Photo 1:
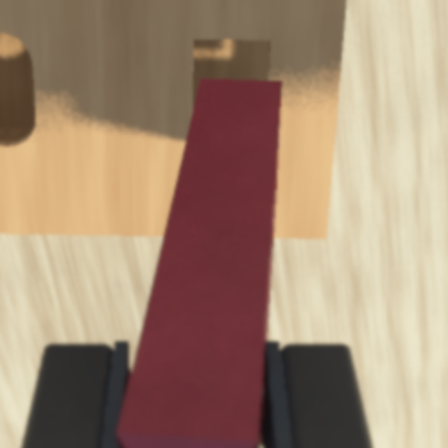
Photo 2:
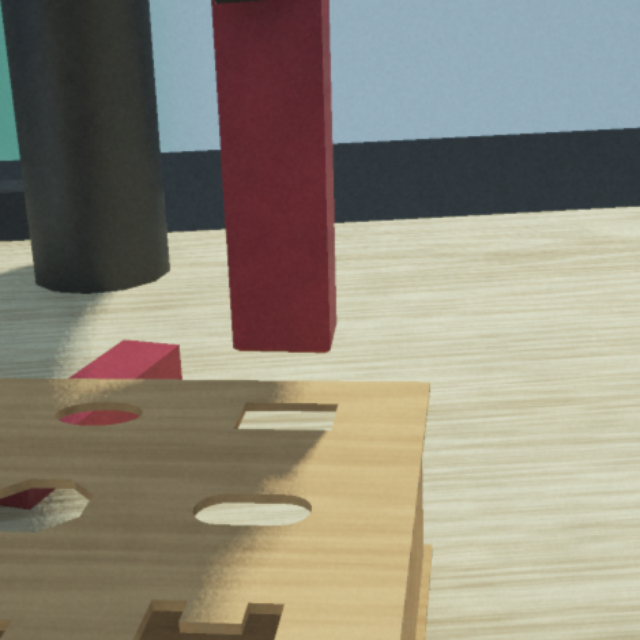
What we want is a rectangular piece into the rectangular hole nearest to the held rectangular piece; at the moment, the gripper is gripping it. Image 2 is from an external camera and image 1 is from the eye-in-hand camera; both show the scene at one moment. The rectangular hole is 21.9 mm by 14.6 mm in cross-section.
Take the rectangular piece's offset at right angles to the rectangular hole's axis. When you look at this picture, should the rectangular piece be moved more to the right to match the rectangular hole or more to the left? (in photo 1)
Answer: left

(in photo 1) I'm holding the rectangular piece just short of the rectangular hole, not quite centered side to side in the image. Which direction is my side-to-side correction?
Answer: Leftward.

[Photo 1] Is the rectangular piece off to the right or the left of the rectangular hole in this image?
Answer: The right

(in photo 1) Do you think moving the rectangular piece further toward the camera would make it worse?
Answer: No

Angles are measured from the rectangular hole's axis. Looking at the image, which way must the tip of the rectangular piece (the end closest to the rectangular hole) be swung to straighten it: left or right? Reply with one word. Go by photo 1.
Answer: left

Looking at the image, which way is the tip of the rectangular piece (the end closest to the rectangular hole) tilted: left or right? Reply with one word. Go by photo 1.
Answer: right
